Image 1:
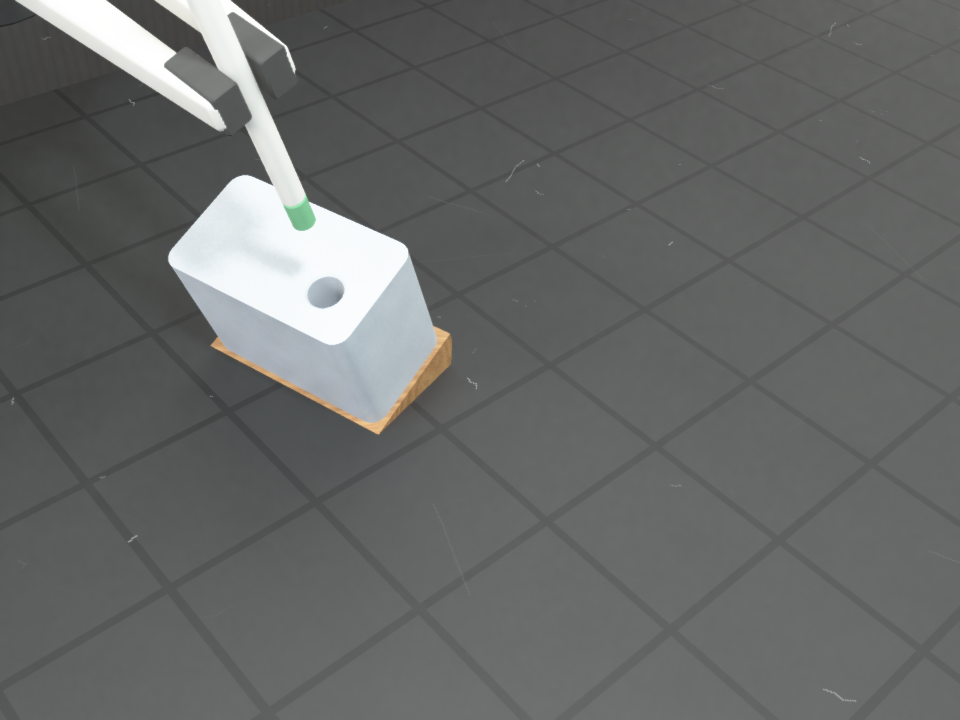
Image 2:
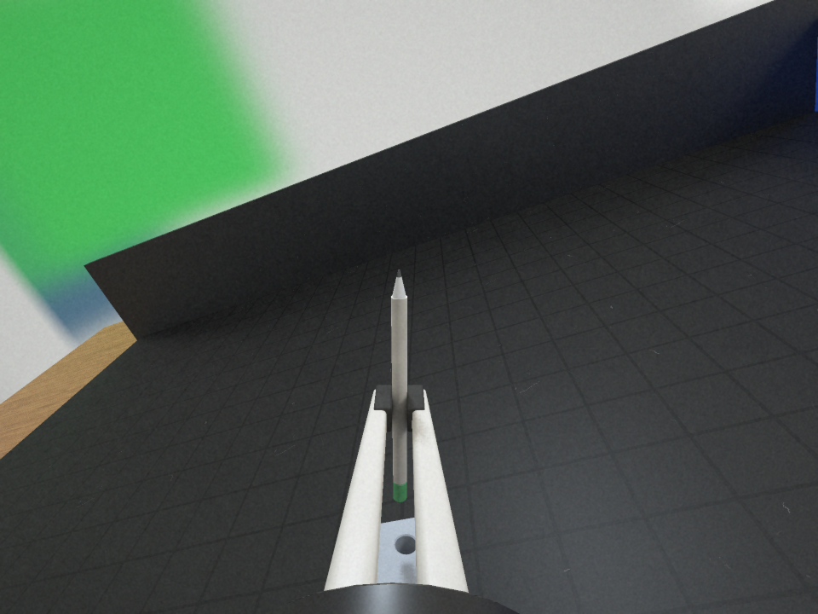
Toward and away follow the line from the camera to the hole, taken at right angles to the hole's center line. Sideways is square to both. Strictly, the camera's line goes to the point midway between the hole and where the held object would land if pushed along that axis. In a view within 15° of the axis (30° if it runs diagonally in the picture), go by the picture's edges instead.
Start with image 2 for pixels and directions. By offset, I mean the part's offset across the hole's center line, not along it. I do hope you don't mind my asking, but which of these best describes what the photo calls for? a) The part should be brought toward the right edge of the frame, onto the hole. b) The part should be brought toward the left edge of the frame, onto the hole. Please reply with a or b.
a
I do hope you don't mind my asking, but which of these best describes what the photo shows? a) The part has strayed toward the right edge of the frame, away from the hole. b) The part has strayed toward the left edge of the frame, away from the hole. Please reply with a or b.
b
